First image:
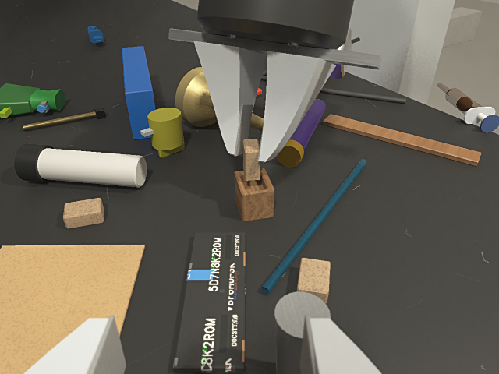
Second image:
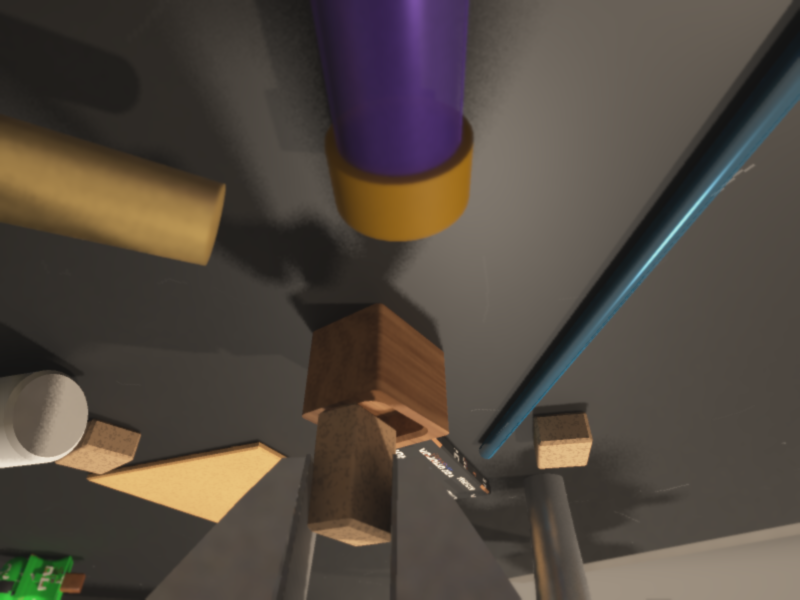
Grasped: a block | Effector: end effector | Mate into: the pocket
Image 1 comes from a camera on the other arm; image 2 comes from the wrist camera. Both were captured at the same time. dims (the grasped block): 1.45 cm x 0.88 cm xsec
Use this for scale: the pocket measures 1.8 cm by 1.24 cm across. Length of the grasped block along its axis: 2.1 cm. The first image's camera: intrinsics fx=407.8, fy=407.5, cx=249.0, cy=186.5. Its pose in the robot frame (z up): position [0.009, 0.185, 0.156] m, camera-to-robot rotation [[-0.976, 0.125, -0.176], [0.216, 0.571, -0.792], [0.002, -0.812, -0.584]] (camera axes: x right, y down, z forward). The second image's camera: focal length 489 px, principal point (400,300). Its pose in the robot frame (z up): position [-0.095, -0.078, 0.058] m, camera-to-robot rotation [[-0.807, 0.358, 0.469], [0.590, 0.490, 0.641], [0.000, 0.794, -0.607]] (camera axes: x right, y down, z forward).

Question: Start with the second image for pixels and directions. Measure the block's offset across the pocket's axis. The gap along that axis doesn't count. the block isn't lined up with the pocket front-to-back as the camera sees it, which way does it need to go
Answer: back, away from the camera
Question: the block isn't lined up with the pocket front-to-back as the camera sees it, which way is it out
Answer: forward, toward the camera
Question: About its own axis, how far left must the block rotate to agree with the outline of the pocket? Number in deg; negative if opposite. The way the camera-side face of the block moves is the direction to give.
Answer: +7
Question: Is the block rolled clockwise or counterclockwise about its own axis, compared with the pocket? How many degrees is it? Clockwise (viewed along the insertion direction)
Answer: clockwise, 7 deg
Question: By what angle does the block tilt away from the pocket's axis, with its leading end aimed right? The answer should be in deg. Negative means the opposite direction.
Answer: 0
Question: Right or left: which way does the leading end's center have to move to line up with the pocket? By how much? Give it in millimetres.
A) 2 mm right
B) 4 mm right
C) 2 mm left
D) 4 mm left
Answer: B
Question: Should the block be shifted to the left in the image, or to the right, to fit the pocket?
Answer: It should be shifted to the right.
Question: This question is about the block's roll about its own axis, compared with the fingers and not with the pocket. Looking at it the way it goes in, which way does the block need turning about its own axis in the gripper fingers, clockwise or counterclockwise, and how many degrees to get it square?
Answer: 30° clockwise
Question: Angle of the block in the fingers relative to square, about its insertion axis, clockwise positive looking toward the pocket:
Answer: -30°
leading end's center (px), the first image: (251,174)
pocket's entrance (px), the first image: (253,181)
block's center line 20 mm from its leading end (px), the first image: (251,145)
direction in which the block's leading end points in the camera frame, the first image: [0.00, 0.81, 0.58]
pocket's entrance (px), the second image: (377,425)
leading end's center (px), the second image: (358,418)
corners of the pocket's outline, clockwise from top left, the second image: (323,417), (373,400), (428,432), (381,445)
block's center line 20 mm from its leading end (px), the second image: (352,532)
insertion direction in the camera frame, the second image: [0.00, -0.79, 0.61]
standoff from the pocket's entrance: 1 mm
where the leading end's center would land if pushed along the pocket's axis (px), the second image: (358,415)
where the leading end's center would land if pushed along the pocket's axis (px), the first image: (251,175)
